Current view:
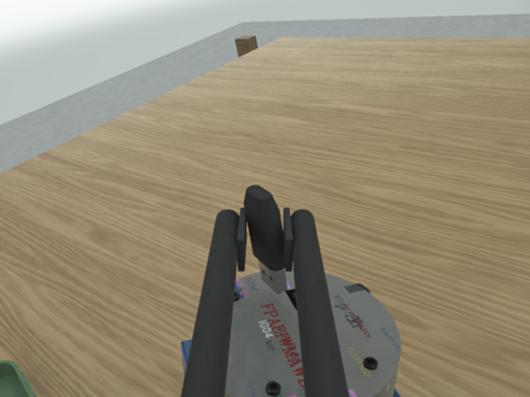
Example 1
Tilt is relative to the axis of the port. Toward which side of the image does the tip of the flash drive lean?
Right

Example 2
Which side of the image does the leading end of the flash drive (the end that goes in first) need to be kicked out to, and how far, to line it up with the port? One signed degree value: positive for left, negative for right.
9°

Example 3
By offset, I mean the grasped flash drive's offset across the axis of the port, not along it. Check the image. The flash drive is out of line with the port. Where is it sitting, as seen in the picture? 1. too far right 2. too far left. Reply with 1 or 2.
2

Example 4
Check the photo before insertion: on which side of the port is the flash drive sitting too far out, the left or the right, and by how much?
The left, 8.6 mm

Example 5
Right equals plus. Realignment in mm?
8.6 mm

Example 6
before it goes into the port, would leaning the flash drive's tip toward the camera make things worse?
no

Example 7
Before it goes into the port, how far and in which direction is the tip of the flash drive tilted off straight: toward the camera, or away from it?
3° away from the camera

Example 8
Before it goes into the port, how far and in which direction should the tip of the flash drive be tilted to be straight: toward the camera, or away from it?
3° toward the camera

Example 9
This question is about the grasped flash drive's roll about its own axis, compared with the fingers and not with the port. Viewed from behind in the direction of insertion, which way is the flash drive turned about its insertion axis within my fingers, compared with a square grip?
Anticlockwise

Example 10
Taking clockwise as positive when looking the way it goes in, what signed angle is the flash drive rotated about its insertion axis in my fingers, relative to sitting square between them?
-32°

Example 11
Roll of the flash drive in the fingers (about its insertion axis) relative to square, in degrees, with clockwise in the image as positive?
-32°

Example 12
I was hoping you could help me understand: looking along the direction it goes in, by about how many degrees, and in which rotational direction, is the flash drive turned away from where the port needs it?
13° counterclockwise

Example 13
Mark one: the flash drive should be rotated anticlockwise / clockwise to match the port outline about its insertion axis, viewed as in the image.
clockwise

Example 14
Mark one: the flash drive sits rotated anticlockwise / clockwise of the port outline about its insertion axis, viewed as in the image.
anticlockwise
